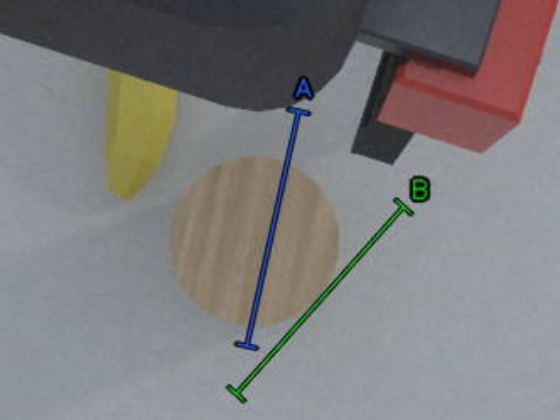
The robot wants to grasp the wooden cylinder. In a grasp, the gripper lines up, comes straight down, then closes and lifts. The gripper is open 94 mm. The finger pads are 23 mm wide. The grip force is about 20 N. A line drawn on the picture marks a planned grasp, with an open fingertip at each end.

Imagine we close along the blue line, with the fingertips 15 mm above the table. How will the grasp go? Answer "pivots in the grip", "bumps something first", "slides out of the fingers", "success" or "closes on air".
success
